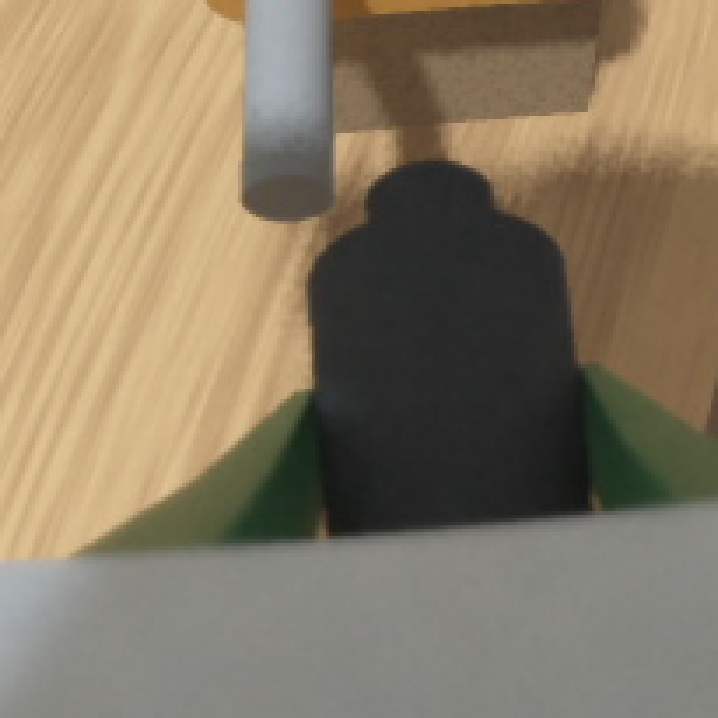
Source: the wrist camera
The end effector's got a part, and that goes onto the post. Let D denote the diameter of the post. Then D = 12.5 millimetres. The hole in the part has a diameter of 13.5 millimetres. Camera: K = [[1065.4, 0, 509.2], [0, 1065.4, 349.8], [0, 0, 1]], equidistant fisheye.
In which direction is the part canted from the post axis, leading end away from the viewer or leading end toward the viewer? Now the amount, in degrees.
away, 7.5°
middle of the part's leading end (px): (428, 198)
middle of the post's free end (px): (287, 199)
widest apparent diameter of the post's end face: 95 px
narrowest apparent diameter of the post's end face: 47 px
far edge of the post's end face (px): (291, 222)
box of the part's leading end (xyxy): [364, 157, 492, 234]
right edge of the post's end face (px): (335, 197)
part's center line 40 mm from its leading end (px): (456, 488)
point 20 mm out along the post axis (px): (290, 342)
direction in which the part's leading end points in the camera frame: [-0.11, -0.88, 0.47]
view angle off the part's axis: 53.5°
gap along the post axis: 1.7 mm
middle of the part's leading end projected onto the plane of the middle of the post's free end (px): (428, 187)
